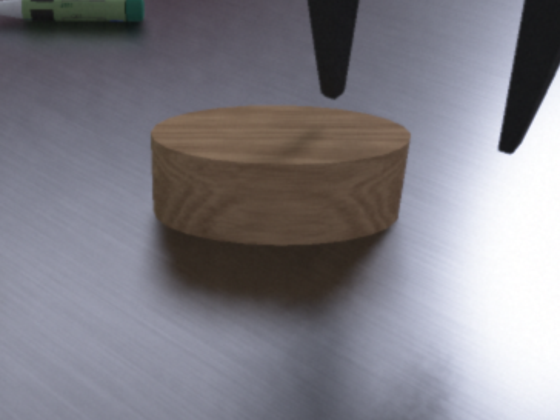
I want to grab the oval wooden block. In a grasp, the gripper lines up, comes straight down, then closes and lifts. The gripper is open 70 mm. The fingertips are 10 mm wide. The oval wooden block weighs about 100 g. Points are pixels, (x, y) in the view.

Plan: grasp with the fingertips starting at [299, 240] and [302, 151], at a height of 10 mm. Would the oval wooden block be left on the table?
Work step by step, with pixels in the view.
Way in: clear.
The fingers overlap it by 29 mm from their tips.
Width at the pads: 50 mm
Once gripped, the pads press on it head-on.
Weight: about 100 g
Center of mass: [278, 173], 10 mm horizontally from the middle of where it's gripped
The pads can hold that.
Answer: No.
